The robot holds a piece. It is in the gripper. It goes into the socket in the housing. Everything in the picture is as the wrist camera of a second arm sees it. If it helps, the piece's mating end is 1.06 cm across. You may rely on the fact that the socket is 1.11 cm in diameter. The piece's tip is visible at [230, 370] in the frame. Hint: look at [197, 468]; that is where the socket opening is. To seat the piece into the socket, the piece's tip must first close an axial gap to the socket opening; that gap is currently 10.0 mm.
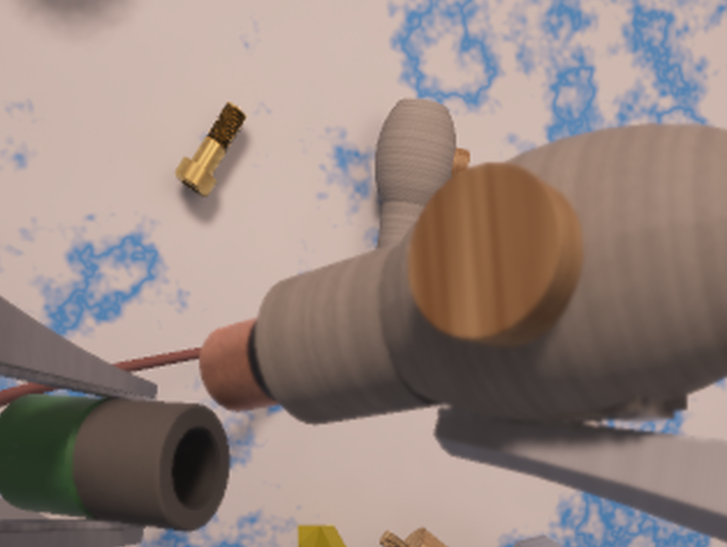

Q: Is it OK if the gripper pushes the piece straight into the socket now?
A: Not yet. Tilt the piece's tail end 9.6 degrees toward the bottom of the picture and 16.0 degrees to the far side, pivoting on its tip. Move the piece 13.2 mm toward the bottom of the picture and 8.8 mm to the far side. Then slide it straight in.

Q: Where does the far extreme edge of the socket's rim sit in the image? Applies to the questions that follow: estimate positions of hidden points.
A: [218, 467]

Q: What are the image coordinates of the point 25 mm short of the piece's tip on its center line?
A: [394, 331]

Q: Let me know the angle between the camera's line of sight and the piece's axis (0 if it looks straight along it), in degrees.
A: 44.2

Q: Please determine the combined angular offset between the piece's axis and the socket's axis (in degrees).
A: 18.6
